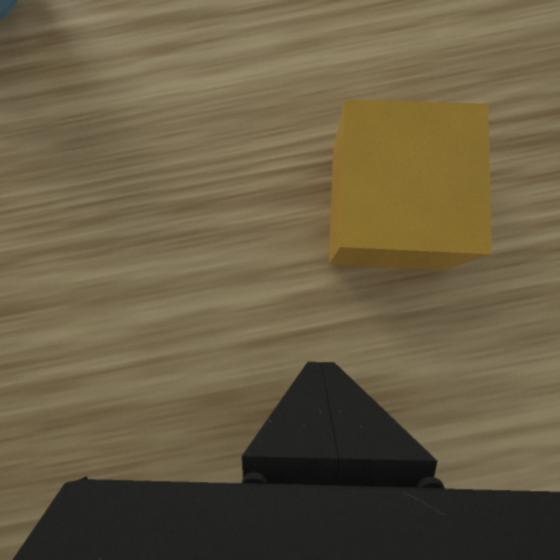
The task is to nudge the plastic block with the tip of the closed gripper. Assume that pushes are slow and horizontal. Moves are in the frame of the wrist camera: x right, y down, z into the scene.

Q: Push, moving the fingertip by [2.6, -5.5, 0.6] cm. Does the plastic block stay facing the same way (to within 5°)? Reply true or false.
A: true

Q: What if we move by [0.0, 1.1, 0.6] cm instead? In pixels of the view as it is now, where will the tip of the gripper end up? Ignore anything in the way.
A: [317, 402]

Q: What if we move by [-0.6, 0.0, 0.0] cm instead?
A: [301, 376]

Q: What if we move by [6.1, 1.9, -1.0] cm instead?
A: [517, 445]

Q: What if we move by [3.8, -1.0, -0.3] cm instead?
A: [434, 350]

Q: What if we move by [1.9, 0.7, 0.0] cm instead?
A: [374, 396]

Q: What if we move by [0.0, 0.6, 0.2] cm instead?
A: [319, 393]
